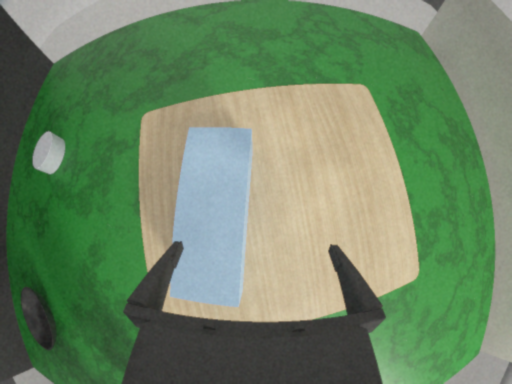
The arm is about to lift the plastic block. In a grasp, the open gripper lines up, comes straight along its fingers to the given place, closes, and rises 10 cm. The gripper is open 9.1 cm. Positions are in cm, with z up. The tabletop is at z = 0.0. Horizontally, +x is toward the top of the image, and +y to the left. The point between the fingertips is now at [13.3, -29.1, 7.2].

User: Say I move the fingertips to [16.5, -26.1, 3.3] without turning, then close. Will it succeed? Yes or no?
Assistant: Yes

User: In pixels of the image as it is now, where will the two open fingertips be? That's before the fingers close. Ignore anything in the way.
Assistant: [167, 202] and [275, 205]

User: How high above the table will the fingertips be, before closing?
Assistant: 3.3 cm
